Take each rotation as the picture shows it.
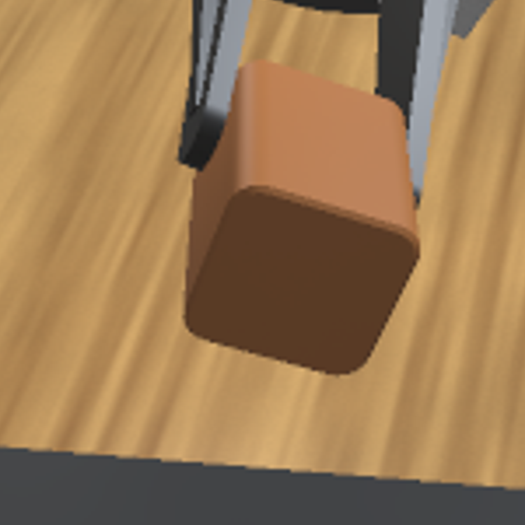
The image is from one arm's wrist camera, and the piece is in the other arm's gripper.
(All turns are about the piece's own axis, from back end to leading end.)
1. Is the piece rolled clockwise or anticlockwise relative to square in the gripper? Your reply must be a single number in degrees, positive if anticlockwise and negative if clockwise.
+5

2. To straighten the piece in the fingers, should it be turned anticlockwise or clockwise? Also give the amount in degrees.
clockwise, 5°
